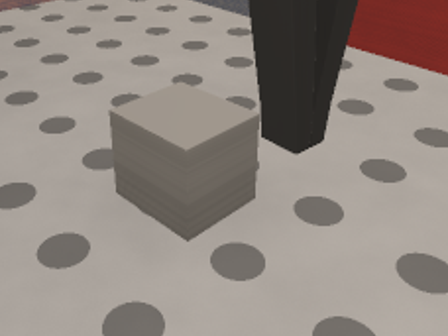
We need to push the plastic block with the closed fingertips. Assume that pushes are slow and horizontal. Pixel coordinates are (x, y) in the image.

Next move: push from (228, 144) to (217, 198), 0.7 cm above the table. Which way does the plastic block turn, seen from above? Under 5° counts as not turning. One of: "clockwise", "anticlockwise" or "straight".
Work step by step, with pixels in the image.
In the image, it goes mostly down.
The center of mass is at (183, 155). Projected to the push's height, it's at (184, 184).
The push's line passes right of the center of mass.
Pushing down, right of the center of mass, turns it clockwise.
Answer: clockwise
